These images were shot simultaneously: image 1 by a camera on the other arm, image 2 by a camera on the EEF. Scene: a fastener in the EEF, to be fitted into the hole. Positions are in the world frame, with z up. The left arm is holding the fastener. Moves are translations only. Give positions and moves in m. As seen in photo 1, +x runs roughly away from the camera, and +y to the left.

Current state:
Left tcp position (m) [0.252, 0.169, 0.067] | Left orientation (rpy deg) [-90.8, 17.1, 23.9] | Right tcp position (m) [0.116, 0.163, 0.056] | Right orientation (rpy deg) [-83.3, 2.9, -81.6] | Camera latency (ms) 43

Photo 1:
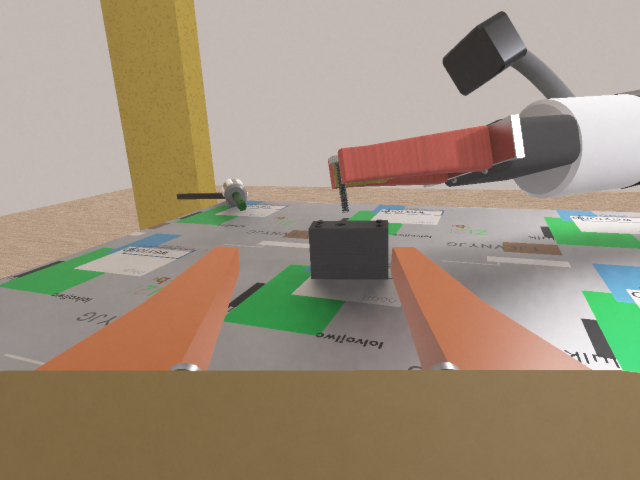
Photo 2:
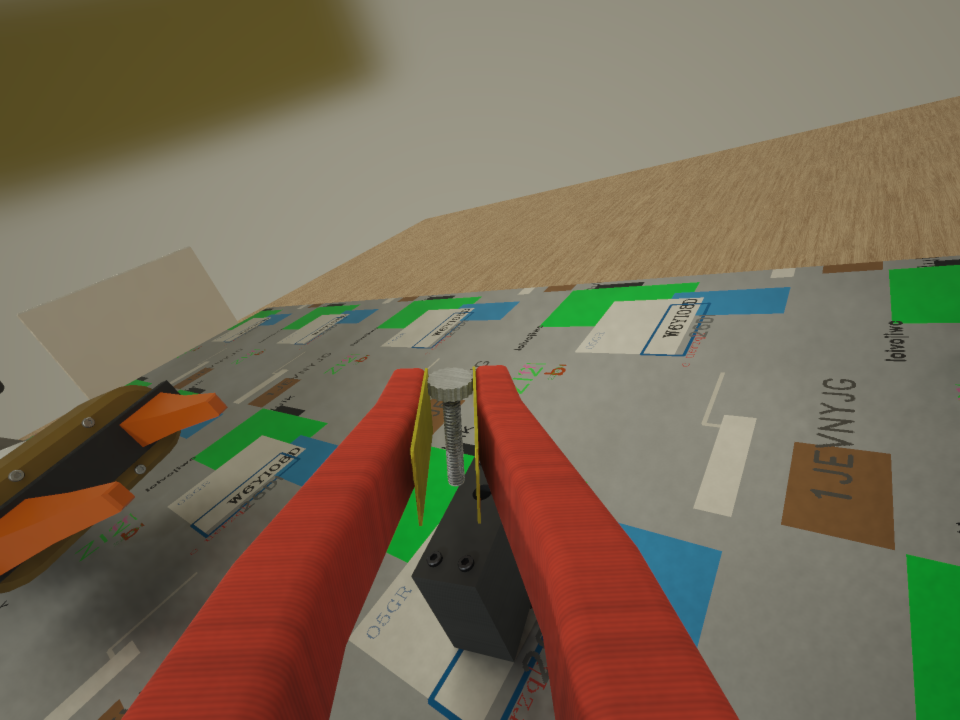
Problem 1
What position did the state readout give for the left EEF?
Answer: [0.252, 0.169, 0.067]
